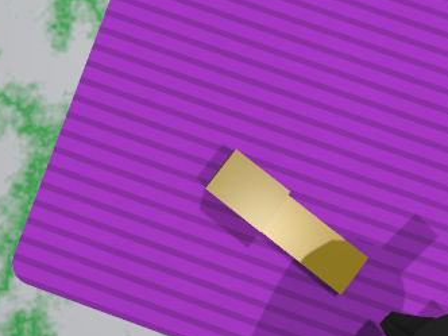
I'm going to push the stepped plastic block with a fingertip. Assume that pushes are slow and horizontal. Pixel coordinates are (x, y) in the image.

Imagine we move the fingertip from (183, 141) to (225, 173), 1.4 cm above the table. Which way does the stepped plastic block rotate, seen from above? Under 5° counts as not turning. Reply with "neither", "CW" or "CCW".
neither
